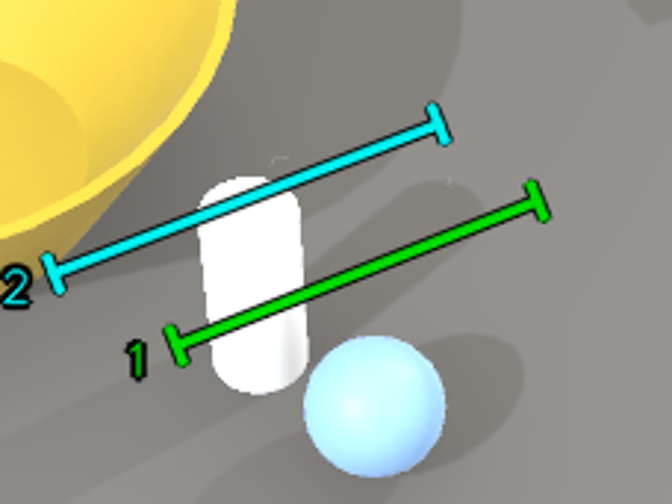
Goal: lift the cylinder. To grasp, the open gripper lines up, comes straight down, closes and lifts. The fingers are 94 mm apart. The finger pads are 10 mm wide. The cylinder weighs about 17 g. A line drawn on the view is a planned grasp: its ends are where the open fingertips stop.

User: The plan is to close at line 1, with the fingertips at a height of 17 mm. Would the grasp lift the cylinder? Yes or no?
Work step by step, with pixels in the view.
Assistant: Open fingertips: (176, 345) and (537, 201)
Way in: clear.
The fingers overlap it by 33 mm from their tips.
Width at the pads: 21 mm
Once gripped, the pads press on it head-on.
Weight: about 17 g
Center of mass: (254, 287), 1 mm horizontally from the middle of where it's gripped
The pads can hold that.
Answer: Yes
